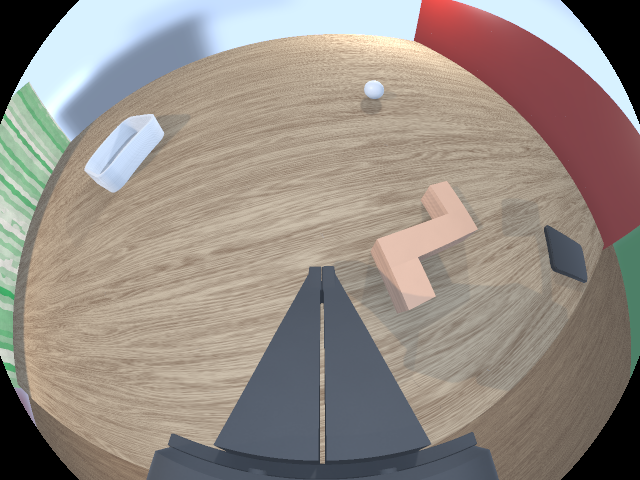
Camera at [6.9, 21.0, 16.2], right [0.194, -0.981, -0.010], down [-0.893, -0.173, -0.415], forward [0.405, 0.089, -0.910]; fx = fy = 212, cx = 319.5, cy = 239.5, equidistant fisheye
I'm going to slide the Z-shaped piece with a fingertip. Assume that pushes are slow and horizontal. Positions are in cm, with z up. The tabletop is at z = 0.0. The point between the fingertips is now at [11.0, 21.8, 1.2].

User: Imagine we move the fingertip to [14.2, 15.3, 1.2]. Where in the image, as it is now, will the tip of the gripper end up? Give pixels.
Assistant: [408, 248]

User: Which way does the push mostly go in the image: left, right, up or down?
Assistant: right

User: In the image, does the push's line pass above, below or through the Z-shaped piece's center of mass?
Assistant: Through it

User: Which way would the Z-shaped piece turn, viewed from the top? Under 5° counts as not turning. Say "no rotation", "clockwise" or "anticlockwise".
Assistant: no rotation
